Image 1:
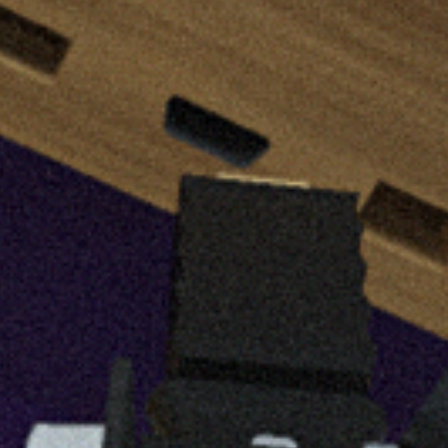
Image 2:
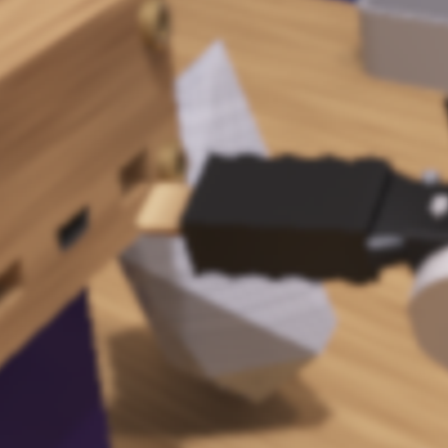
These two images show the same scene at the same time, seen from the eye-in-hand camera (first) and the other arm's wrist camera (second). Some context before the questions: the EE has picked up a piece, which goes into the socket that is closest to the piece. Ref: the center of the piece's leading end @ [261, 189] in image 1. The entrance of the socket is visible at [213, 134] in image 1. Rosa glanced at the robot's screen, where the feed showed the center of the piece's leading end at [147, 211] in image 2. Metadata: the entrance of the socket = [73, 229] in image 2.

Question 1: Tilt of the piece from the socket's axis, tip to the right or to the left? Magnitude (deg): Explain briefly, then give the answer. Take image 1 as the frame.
Tip at [261, 189]
20 mm back along its center line: [265, 337]
If it were straight, that would be at [257, 333]
The difference has a component of 8.2 px to the right
At about 15.37 px/mm, that's 8.2 / 15.37 = 0.5 mm
Its rear end leans asin(0.5 / 20) = 1° that way, so its tip points to the left
Answer: 1 degree left
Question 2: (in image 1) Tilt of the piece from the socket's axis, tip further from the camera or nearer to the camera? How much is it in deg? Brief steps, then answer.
Tip at [261, 189]
20 mm back along its center line: [265, 337]
If it were straight, that would be at [257, 333]
The difference has a component of 3.8 px further from the camera
At about 13.04 px/mm, that's 3.8 / 13.04 = 0.3 mm
Its rear end leans asin(0.3 / 20) = 1° that way, so its tip points nearer to the camera
Answer: 1 degree nearer
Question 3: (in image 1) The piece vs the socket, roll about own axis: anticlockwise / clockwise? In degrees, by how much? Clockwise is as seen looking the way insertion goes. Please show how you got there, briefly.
Across its tip, its midline runs from [217, 185] to [305, 194]
Matched to the socket, that would run from [222, 171] to [300, 207]
So it's rolled about 20° anticlockwise
Answer: 20 degrees anticlockwise
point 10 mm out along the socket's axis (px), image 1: [208, 195]
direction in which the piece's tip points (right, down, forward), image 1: [-0.03, -0.56, 0.83]
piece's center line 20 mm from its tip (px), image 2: [307, 218]
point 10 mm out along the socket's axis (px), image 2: [149, 234]
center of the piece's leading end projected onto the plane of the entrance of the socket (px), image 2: [85, 208]
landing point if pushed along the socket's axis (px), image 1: [263, 139]
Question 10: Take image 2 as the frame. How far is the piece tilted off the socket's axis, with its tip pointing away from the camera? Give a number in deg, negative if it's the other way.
-2
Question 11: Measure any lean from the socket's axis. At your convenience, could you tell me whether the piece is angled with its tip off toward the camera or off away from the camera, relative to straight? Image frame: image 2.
Toward
